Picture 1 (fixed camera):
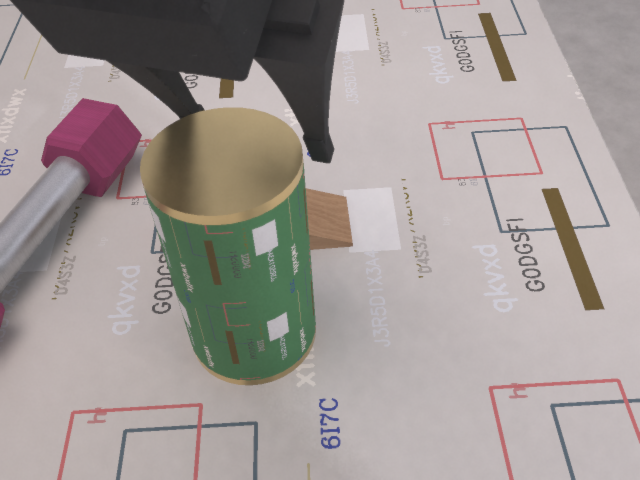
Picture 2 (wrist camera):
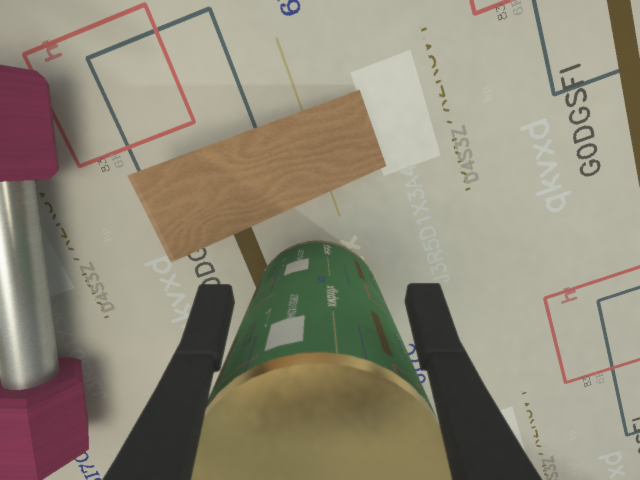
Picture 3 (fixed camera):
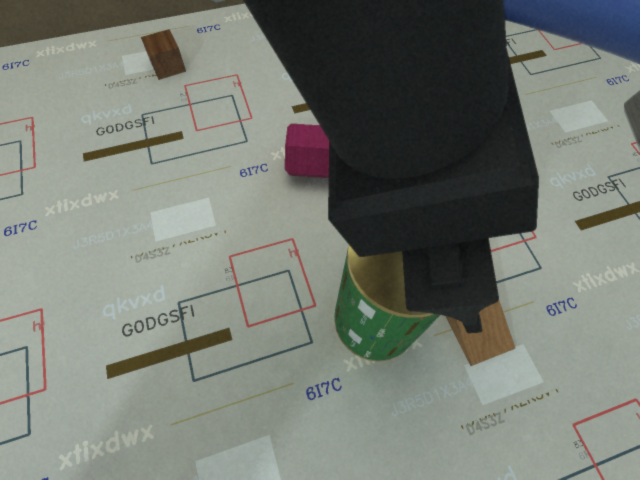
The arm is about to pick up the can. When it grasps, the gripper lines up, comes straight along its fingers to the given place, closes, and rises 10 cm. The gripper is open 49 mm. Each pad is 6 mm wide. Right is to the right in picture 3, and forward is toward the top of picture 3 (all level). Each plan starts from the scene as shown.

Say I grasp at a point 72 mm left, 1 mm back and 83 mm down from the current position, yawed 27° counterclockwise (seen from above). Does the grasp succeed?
No

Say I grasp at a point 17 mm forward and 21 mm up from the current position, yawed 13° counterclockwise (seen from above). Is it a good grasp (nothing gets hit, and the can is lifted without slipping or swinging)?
No
